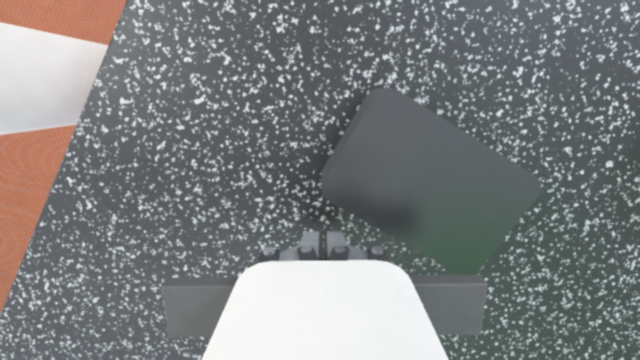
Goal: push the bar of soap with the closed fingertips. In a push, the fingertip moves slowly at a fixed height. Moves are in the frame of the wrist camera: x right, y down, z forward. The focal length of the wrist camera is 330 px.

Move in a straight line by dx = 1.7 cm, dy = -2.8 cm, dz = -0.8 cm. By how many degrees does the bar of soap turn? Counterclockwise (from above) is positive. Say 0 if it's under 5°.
-20

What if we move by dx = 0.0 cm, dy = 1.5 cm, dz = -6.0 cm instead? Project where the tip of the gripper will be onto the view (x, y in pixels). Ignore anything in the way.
[325, 329]

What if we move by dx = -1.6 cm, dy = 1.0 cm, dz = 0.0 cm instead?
[290, 262]
